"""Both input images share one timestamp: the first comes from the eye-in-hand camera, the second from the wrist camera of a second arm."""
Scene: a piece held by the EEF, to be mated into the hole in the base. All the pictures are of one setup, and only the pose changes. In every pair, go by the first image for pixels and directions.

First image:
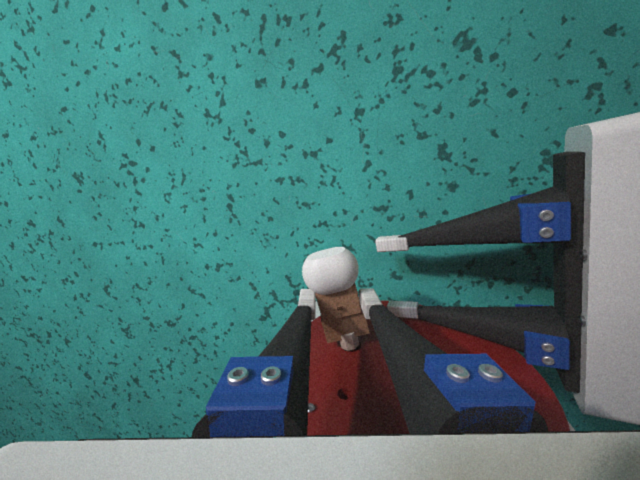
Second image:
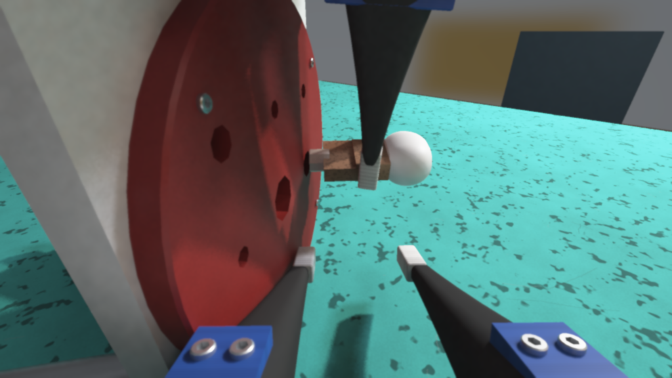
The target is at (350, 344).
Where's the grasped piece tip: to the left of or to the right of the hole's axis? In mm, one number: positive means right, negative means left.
-0.2
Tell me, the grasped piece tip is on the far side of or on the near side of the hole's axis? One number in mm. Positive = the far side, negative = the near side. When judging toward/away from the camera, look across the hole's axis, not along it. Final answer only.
-1.7
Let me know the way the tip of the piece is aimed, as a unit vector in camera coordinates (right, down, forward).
[0.26, 0.94, 0.22]

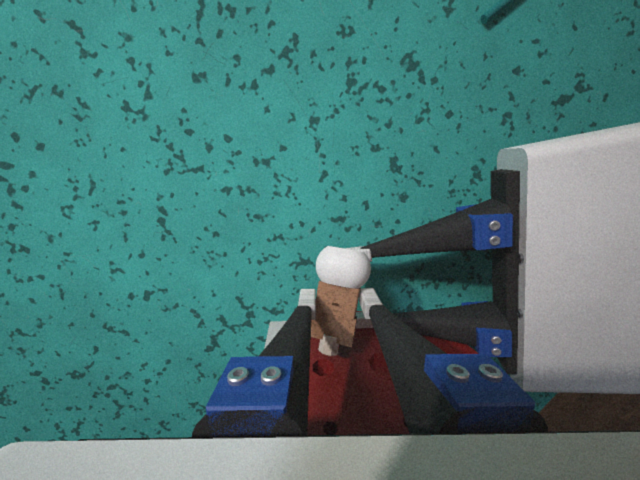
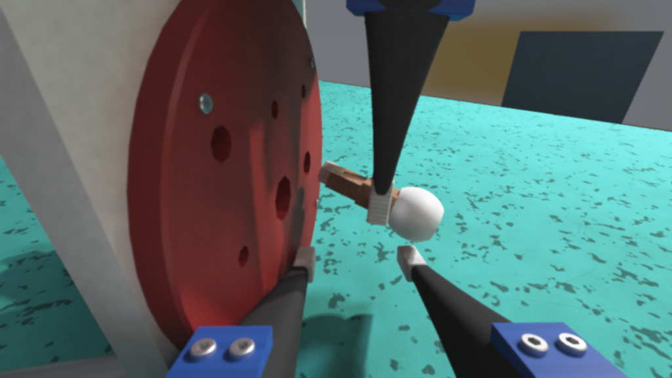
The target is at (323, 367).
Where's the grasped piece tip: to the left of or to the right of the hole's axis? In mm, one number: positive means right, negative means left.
2.8
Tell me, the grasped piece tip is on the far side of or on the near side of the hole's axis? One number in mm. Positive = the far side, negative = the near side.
2.0
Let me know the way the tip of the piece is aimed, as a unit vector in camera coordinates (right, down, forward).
[-0.17, 0.98, -0.05]

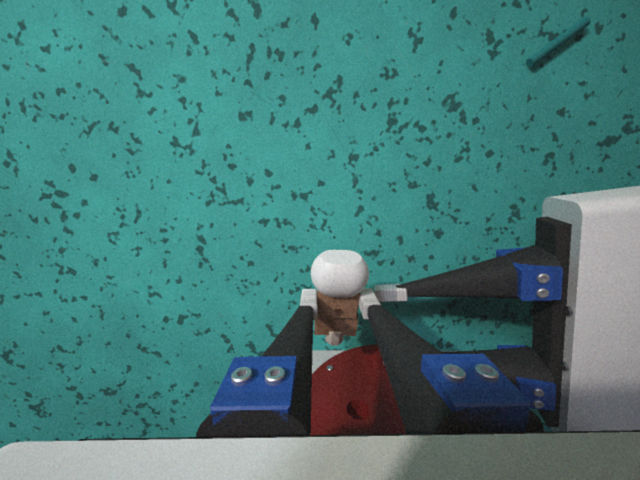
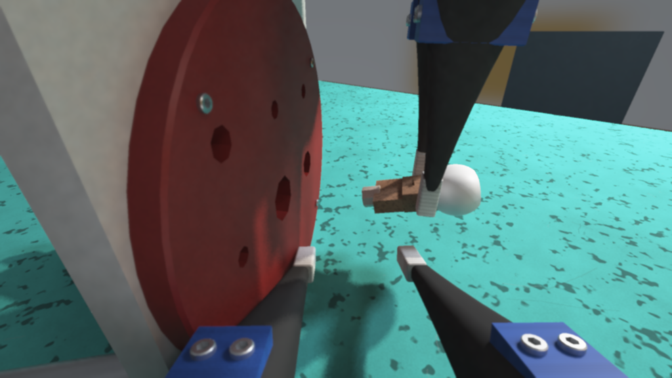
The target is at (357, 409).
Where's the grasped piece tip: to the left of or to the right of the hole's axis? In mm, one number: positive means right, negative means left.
-16.3
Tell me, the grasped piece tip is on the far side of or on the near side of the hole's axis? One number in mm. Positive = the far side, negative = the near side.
21.5
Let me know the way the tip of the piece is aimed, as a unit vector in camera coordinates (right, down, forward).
[-0.04, 0.90, 0.43]

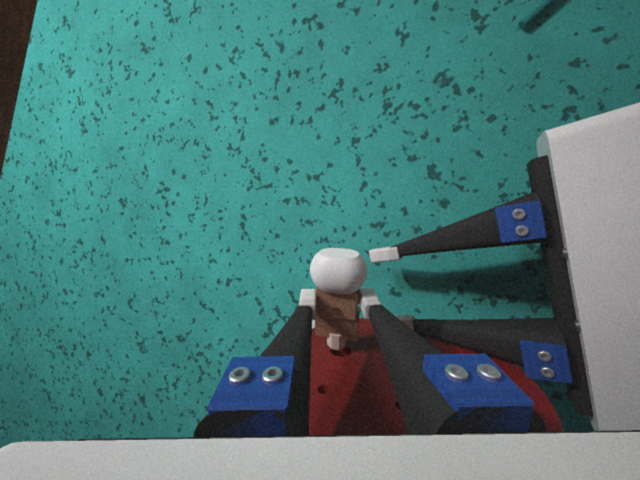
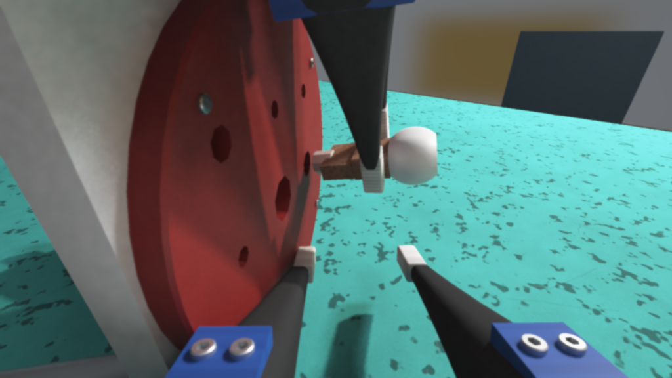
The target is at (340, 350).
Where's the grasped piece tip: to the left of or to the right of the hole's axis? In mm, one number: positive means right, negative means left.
-2.6
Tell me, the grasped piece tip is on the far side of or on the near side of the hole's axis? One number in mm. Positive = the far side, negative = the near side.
0.8
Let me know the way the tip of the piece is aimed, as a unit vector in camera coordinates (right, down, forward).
[0.00, 0.96, 0.29]
